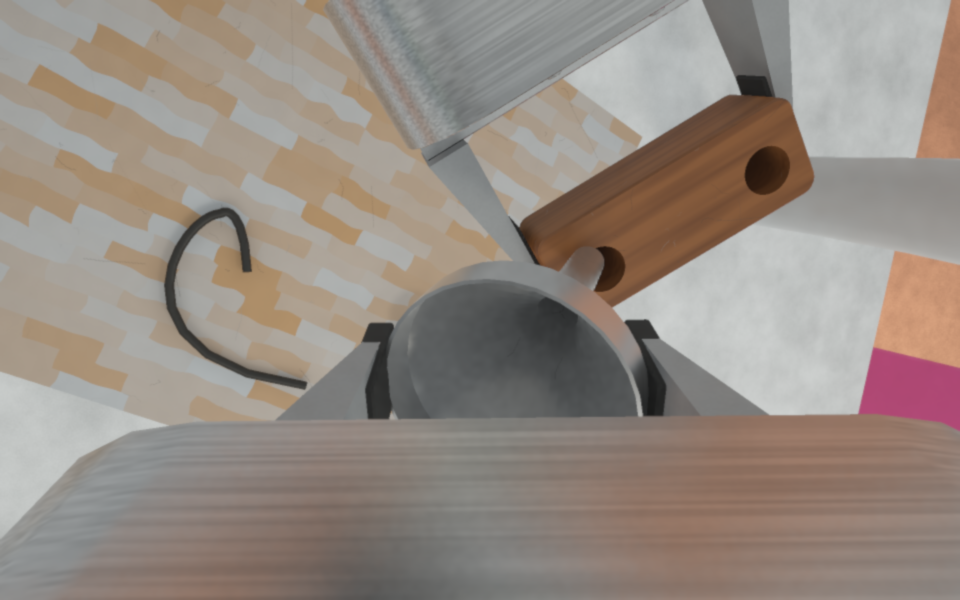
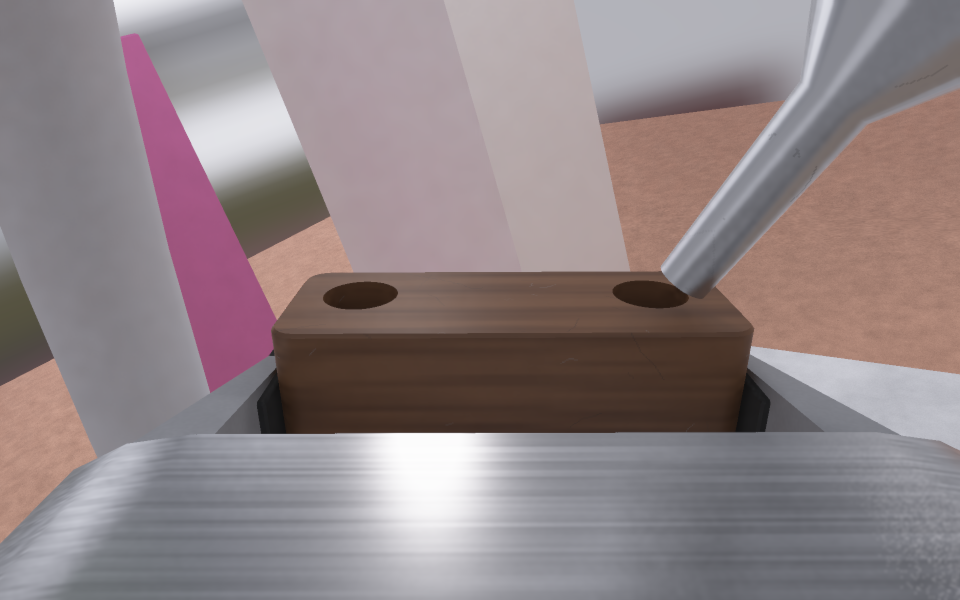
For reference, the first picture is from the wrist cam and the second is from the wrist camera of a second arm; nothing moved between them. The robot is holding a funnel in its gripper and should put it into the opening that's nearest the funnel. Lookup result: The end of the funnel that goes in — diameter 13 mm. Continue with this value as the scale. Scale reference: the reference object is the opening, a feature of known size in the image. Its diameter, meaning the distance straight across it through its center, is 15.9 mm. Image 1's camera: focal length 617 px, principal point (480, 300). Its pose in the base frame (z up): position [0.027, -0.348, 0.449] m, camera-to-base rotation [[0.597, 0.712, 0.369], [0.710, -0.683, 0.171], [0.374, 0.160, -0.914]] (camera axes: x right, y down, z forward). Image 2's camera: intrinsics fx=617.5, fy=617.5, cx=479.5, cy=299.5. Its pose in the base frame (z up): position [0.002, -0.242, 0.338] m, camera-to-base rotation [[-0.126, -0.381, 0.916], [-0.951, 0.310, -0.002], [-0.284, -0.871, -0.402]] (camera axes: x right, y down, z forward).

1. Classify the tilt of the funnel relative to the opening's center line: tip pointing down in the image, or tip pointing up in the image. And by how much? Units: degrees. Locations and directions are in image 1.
4.6 deg up

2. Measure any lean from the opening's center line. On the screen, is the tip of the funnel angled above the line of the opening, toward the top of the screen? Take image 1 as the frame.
Yes

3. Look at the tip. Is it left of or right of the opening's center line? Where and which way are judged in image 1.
Left

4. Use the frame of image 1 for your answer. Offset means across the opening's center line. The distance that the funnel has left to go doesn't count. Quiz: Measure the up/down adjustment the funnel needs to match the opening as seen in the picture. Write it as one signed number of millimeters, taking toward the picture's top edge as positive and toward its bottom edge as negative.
-5 mm

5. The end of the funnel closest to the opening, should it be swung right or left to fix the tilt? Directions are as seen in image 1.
It should be swung left.

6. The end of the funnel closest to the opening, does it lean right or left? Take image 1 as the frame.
It leans right.
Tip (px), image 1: (587, 261)
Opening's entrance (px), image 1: (602, 269)
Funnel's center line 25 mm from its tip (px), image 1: (569, 292)
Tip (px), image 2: (682, 281)
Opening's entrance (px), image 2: (650, 293)
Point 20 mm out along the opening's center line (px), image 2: (660, 202)
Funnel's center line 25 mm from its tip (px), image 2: (770, 177)
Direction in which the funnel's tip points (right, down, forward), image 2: [-0.47, 0.73, 0.50]
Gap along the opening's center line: 6 mm
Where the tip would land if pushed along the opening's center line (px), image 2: (679, 307)
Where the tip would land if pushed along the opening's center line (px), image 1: (582, 256)

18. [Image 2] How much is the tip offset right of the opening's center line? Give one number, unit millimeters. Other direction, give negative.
6
